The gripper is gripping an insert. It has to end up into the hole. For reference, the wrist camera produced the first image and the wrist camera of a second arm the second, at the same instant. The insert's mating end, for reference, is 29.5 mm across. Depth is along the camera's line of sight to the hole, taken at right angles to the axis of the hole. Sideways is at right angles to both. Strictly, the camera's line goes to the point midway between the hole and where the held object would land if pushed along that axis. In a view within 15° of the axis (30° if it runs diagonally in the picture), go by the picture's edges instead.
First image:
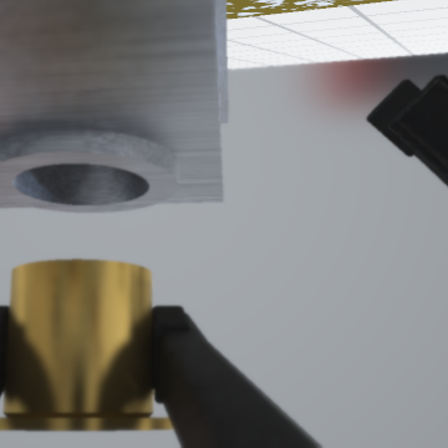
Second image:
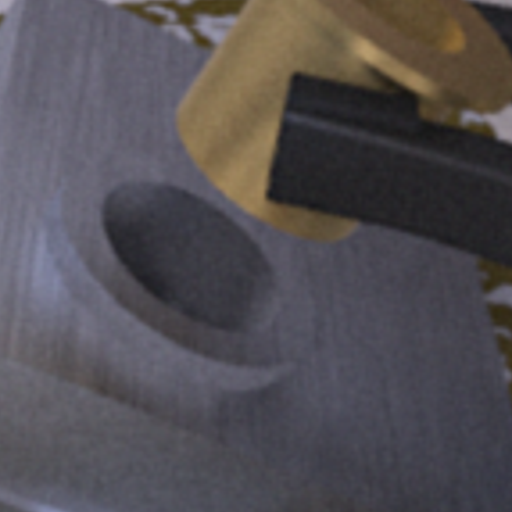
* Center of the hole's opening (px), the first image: (81, 186)
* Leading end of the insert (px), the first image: (82, 273)
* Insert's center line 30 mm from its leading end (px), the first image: (78, 426)
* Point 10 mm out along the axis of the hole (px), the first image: (79, 230)
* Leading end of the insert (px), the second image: (269, 162)
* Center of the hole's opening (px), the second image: (193, 253)
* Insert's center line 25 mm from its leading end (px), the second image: (371, 25)
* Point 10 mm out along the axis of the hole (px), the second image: (228, 204)
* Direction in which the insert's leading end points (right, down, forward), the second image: [-0.42, 0.61, 0.67]
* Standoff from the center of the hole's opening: 20 mm
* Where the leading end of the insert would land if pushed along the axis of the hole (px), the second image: (198, 259)
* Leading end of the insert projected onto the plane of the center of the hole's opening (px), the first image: (85, 185)
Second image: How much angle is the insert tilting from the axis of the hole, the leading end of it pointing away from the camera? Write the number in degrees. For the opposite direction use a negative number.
1
